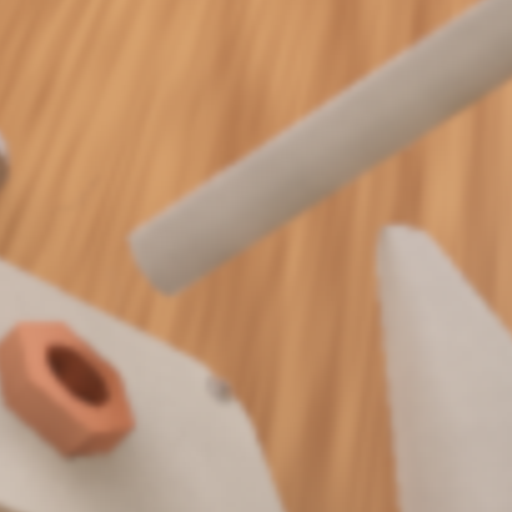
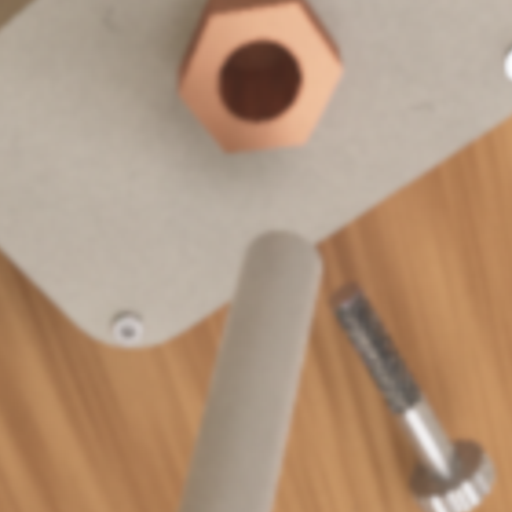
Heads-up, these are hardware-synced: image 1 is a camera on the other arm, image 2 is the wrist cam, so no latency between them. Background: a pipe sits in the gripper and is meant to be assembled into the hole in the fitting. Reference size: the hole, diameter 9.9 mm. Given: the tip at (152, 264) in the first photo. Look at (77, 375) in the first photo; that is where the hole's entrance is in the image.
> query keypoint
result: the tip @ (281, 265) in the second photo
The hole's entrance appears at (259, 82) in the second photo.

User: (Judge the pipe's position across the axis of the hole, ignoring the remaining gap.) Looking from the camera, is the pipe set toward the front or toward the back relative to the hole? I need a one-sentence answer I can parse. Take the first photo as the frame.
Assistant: It is set toward the back.
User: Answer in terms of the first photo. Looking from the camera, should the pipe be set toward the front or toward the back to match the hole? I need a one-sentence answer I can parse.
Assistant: It should be set toward the front.
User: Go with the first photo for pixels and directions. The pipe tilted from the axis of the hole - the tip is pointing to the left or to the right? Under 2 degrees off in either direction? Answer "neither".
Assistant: left
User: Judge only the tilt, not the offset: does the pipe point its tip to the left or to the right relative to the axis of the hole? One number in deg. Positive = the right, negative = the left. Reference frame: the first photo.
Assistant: -12
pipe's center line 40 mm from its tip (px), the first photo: (420, 90)
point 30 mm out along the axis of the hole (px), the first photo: (248, 203)
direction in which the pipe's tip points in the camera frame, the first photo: [-0.79, 0.52, 0.32]
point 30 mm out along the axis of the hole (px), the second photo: (274, 237)
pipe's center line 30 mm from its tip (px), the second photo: (241, 437)
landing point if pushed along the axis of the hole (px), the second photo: (277, 218)
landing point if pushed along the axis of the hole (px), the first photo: (103, 314)
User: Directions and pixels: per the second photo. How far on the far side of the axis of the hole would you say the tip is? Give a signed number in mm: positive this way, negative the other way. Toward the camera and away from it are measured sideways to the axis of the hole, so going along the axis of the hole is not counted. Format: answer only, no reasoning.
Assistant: 17.5
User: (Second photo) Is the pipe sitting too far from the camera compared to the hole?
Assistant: Yes
